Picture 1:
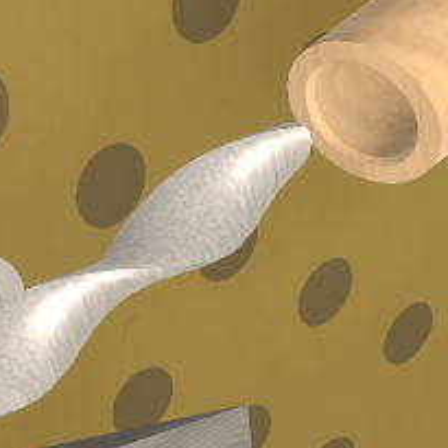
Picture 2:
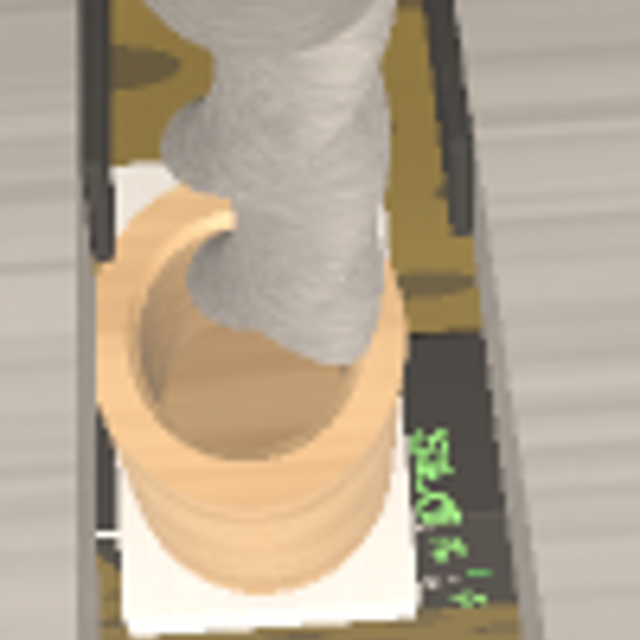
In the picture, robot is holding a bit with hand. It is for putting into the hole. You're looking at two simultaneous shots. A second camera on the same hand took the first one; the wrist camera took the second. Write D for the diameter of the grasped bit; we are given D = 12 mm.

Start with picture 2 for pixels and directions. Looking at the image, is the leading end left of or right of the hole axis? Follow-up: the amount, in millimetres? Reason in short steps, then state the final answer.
Leading end at [286, 296], hole at [245, 333]
Gap along the axis ≈ 12.3 mm
Pushed straight in, it lands at [289, 334]
Its miss has a component of 43.8 px right
Scale that way ≈ 15.21 px/mm
Offset = 43.8 / 15.21 = 2.9 mm
So: 2.9 mm right

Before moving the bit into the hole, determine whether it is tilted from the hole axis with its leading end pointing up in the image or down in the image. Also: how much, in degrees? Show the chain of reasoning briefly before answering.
Leading end at [286, 296]
50 mm back along its center line: [270, 60]
If it were straight, that would be at [271, 81]
The difference has a component of 21.4 px up in the image
At about 21.05 px/mm, that's 21.4 / 21.05 = 1.0 mm
Its back end leans asin(1.0 / 50) = 1° that way, so its leading end points down in the image
So: 1 degree down
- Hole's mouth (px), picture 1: [359, 113]
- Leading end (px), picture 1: [285, 150]
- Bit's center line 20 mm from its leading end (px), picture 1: [162, 242]
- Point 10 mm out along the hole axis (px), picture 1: [301, 158]
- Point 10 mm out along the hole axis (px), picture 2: [241, 302]
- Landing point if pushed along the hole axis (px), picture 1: [358, 95]

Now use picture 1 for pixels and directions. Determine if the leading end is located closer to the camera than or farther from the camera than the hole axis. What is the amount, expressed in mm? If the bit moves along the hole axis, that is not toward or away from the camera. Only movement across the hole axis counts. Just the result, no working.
2.1 mm closer
